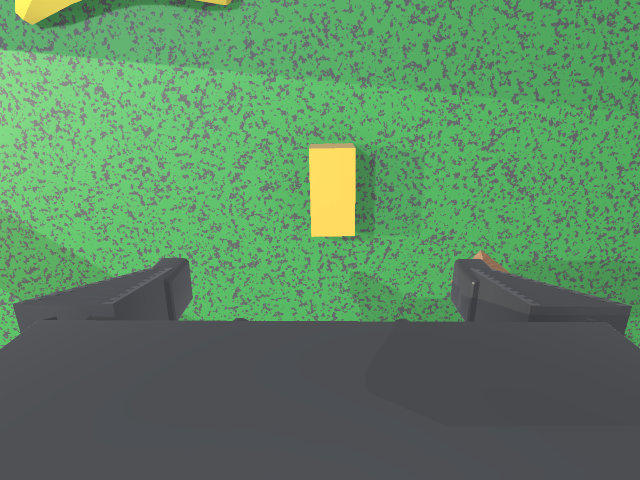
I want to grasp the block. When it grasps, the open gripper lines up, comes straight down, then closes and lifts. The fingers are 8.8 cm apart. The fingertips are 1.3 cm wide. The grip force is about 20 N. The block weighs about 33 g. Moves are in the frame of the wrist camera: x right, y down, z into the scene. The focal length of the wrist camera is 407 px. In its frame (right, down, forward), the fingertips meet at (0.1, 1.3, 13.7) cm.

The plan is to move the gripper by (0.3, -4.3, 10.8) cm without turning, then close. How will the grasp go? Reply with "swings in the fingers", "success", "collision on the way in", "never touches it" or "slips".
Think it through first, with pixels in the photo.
Open fingertips: (252, 191) and (398, 191)
Their height above the table: 1.8 cm
Way in: clear.
The fingers overlap it by 0.9 cm from their tips.
Width at the pads: 2.6 cm
Once gripped, the pads press on it head-on.
Weight: about 33 g
Center of mass: (332, 189), 0.1 cm horizontally from the middle of where it's gripped
The pads can hold that.
Answer: success
